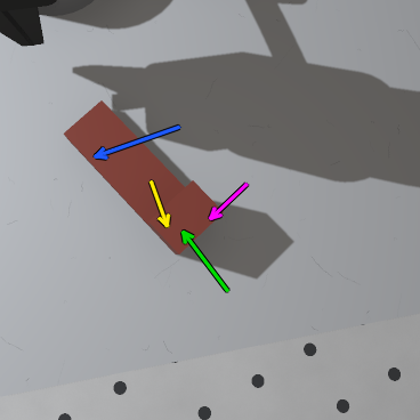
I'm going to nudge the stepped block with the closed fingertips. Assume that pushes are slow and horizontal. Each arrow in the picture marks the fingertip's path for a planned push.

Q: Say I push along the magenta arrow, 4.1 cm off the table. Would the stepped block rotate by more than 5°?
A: Yes.
